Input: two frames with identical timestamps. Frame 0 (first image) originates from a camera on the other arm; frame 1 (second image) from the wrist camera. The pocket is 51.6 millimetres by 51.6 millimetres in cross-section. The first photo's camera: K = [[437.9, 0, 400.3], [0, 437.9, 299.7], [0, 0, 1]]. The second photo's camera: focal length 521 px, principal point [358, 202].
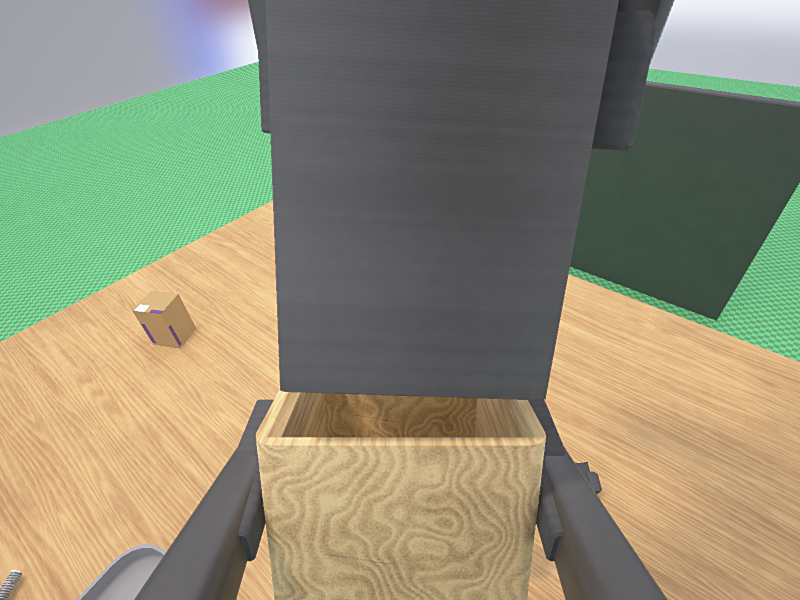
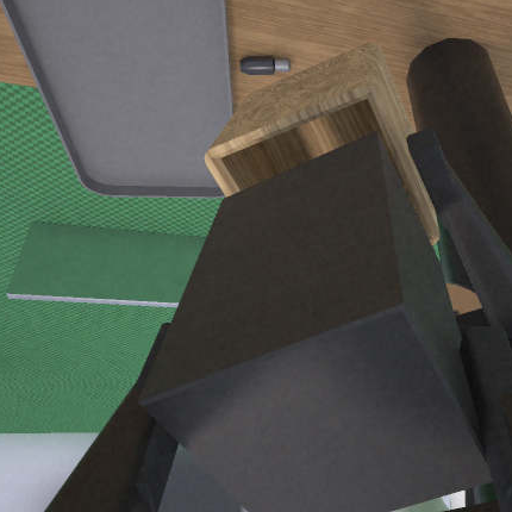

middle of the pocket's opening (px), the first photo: [400, 375]
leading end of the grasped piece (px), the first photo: [408, 343]
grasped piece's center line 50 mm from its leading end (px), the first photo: [422, 125]
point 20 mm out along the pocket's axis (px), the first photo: [400, 304]
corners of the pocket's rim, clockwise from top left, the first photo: [321, 338], [480, 338], [522, 432], [278, 432]
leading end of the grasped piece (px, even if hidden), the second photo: [335, 230]
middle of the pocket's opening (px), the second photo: [325, 199]
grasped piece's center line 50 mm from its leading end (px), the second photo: [333, 346]
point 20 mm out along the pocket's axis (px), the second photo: [319, 231]
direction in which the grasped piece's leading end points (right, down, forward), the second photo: [-0.03, -0.49, 0.87]
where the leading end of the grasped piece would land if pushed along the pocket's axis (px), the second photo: [338, 211]
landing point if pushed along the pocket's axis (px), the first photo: [408, 386]

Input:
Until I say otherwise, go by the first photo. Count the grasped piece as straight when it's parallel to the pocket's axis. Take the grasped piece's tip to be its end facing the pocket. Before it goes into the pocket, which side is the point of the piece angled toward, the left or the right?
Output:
It's angled toward the left.

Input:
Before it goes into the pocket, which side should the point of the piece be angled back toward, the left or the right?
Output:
It should be angled back toward the right.

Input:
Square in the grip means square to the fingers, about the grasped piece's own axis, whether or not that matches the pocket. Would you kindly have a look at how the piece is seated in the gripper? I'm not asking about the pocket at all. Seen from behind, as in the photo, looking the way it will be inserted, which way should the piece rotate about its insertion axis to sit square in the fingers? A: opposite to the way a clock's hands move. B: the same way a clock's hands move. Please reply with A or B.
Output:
B

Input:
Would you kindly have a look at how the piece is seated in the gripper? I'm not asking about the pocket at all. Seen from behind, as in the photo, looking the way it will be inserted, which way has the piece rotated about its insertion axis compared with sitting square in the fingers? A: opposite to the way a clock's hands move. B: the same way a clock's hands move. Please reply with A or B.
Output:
A

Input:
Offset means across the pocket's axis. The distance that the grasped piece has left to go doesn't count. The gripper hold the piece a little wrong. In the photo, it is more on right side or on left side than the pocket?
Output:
Right side

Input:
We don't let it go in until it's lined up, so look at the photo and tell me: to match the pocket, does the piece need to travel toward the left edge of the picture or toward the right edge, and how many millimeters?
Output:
Toward the left edge, 1.9 mm

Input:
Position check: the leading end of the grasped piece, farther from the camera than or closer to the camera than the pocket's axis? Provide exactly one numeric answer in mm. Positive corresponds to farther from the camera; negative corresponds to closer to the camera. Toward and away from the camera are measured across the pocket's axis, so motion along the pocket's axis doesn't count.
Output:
-5.9

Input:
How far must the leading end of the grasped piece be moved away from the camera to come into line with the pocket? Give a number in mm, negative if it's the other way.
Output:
5.9

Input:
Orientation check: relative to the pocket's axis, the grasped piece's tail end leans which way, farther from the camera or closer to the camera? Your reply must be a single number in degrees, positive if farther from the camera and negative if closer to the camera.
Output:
-1

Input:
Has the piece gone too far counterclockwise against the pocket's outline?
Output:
Yes

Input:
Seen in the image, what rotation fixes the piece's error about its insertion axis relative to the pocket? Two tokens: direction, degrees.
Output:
clockwise 2

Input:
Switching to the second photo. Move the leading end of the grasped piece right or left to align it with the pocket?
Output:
left
